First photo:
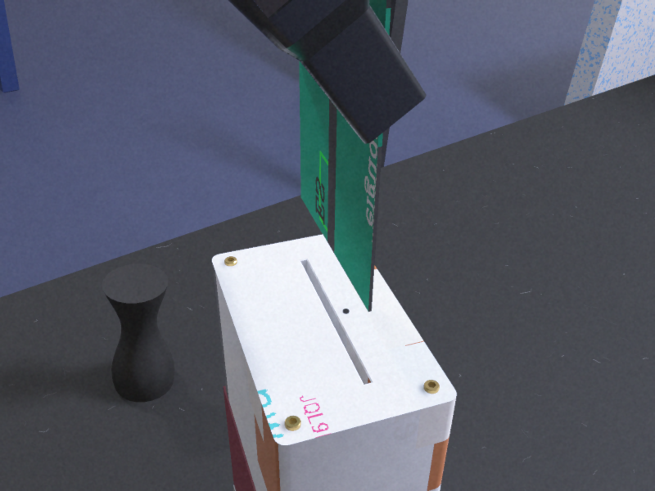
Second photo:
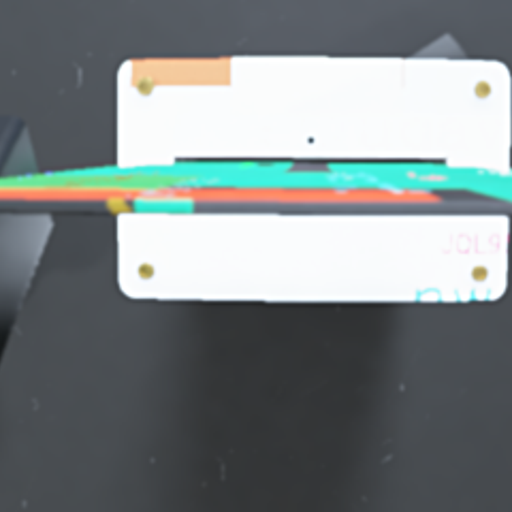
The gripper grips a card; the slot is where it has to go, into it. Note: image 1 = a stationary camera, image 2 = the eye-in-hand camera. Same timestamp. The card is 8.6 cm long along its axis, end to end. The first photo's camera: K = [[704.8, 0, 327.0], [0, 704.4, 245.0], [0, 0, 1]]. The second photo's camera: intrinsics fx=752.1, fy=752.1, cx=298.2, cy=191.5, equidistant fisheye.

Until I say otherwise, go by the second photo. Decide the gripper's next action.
It's lined up and straight, so slide it straight in.
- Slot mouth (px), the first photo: [332, 314]
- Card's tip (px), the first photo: [332, 248]
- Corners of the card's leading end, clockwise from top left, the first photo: [302, 200], [305, 199], [369, 308], [366, 309]
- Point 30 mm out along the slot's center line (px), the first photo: [333, 229]
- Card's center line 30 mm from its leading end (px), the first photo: [334, 149]
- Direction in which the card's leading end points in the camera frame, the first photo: [-0.01, 0.81, 0.59]
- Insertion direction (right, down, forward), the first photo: [-0.01, 0.81, 0.59]
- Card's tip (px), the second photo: [310, 166]
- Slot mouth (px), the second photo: [310, 161]
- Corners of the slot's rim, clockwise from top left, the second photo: [174, 155], [447, 157], [447, 168], [174, 166]
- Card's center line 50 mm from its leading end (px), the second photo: [309, 179]
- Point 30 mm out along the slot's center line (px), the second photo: [310, 165]
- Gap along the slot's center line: 23.8 mm
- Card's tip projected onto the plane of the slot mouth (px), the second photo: [310, 163]
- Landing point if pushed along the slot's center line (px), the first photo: [331, 315]
